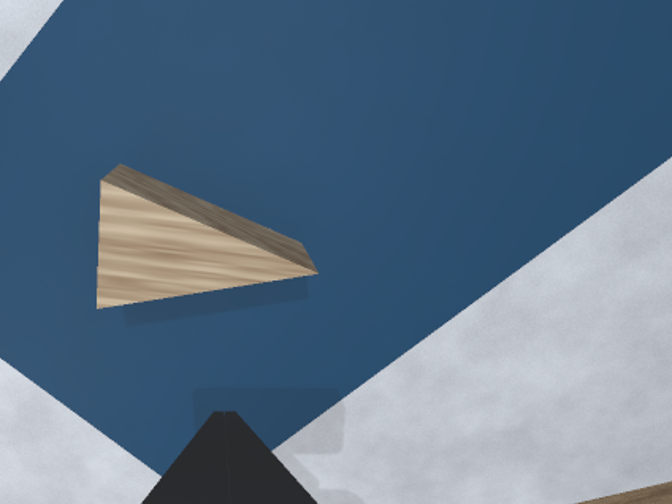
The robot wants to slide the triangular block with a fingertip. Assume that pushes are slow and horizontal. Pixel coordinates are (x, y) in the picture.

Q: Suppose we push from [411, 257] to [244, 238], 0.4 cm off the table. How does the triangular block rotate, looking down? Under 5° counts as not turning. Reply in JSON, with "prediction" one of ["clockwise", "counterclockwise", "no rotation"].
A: {"prediction": "no rotation"}
